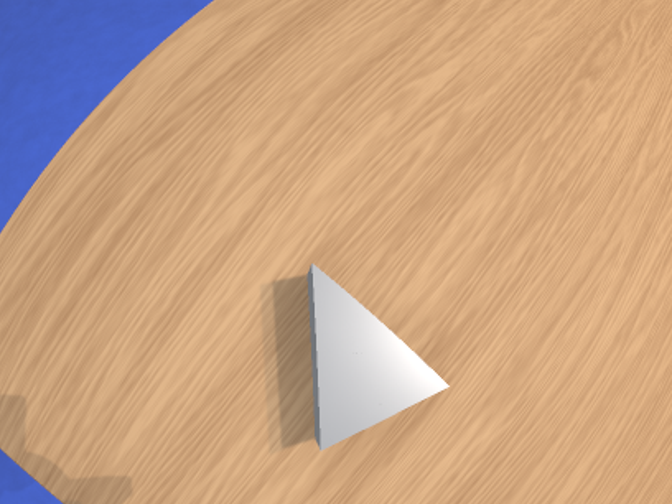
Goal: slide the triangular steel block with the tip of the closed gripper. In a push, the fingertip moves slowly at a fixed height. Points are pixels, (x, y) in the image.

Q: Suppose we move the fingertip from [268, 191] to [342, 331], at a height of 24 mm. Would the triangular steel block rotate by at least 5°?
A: No
